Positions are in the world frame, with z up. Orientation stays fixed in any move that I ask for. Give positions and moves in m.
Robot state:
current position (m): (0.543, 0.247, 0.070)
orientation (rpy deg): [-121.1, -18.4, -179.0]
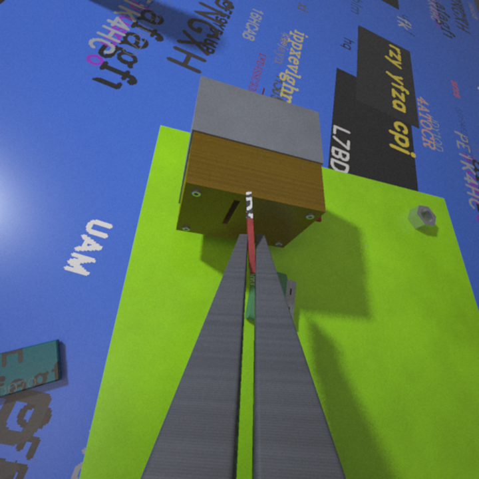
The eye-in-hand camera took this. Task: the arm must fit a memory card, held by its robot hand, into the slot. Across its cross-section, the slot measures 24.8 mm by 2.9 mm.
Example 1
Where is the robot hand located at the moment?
(0.543, 0.247, 0.070)
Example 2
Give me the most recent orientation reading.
[-121.1, -18.4, -179.0]
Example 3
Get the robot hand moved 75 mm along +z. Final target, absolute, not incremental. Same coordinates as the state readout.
(0.543, 0.247, 0.145)
